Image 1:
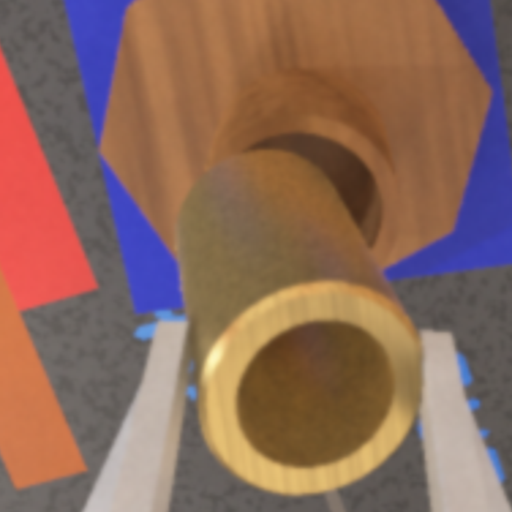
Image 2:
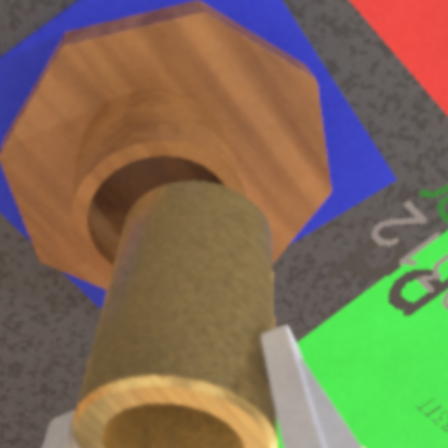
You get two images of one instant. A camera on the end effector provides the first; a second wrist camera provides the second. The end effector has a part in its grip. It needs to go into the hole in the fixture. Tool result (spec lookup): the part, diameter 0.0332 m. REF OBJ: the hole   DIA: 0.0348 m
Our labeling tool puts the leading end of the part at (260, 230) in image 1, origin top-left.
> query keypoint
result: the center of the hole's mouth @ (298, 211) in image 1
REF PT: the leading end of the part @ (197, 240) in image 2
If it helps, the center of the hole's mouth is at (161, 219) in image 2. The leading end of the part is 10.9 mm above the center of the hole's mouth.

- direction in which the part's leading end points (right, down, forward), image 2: [0.10, -0.53, 0.84]
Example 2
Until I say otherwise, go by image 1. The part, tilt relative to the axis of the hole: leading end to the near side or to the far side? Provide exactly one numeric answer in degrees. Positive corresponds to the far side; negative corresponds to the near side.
2
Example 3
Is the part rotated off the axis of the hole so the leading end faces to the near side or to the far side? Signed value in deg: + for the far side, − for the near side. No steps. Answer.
2
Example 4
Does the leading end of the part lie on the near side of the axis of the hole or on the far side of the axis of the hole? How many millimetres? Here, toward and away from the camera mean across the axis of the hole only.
near side, 1.0 mm
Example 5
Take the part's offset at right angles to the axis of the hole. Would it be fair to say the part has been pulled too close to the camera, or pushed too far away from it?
pulled
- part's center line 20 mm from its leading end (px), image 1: (279, 286)
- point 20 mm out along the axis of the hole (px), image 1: (296, 264)
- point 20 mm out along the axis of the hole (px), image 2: (167, 274)
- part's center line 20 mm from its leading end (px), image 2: (188, 310)
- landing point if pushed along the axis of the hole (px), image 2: (191, 212)
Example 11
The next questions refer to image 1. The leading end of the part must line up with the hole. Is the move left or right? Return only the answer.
right
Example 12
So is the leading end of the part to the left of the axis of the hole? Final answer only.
yes
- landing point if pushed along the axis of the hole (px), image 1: (263, 203)
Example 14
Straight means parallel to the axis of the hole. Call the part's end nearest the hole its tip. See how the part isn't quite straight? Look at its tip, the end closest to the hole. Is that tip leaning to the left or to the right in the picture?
Left
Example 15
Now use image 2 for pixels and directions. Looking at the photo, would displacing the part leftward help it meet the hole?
Yes
